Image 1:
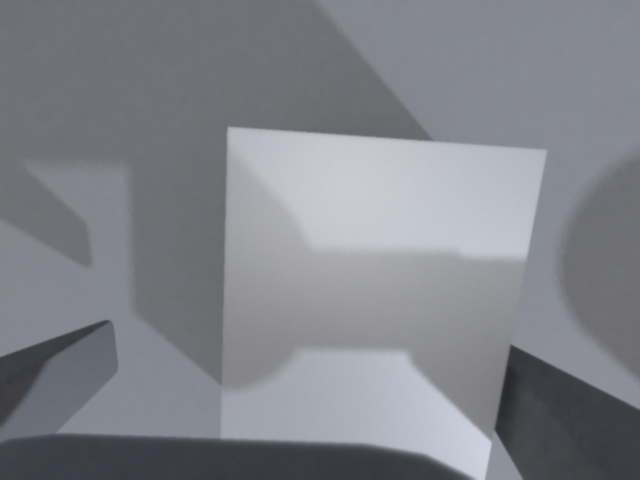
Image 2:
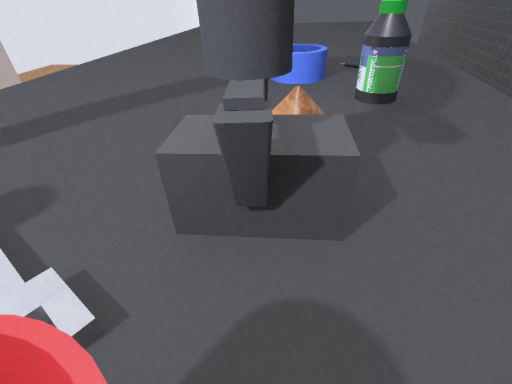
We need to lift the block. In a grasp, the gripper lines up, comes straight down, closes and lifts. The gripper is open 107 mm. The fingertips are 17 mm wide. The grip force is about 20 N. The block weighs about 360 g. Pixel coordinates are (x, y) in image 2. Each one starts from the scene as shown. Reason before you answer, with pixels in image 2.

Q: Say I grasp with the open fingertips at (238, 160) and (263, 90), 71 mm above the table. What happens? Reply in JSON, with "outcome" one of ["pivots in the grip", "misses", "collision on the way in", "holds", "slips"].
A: Way in: clear.
Between the pads: nothing. They close 10 mm short of it.
Answer: {"outcome": "misses"}

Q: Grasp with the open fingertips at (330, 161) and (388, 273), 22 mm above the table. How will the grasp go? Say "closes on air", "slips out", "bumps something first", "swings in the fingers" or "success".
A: Way in: clear.
The fingers overlap it by 39 mm from their tips.
They meet a corner or a slope.
That's too steep for friction to hold.
Answer: slips out

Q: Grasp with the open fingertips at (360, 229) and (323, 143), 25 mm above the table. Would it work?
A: Way in: clear.
The fingers overlap it by 35 mm from their tips.
Width at the pads: 59 mm
Once gripped, the pads press on it head-on.
Weight: about 360 g
Center of mass: (260, 173), 53 mm horizontally from the middle of where it's gripped
The pads can hold that.
Answer: Yes.

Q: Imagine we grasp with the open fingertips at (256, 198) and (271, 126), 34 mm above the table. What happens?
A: Way in: clear.
The fingers overlap it by 27 mm from their tips.
Width at the pads: 59 mm
Once gripped, the pads press on it head-on.
Weight: about 360 g
Center of mass: (260, 173), 3 mm horizontally from the middle of where it's gripped
The pads can hold that.
Answer: It's held firmly, and lifts cleanly.

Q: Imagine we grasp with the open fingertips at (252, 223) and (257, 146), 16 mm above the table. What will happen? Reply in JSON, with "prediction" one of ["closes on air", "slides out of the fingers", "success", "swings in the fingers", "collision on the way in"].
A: Way in: clear.
The fingers overlap it by 45 mm from their tips.
Width at the pads: 60 mm
Once gripped, the pads press on it head-on.
Weight: about 360 g
Center of mass: (260, 173), 5 mm horizontally from the middle of where it's gripped
The pads can hold that.
Answer: {"prediction": "success"}

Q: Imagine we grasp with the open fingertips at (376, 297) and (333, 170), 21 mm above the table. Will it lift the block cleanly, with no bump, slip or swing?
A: Way in: a finger hits the block at (329, 118).
Answer: No

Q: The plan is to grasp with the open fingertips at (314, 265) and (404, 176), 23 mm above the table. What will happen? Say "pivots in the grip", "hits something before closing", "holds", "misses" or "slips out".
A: Way in: clear.
The fingers overlap it by 36 mm from their tips.
They meet a corner or a slope.
That's too steep for friction to hold.
Answer: slips out

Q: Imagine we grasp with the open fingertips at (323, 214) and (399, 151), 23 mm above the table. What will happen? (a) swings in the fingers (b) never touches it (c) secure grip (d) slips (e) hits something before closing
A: Way in: a finger hits the block at (321, 156).
Answer: e
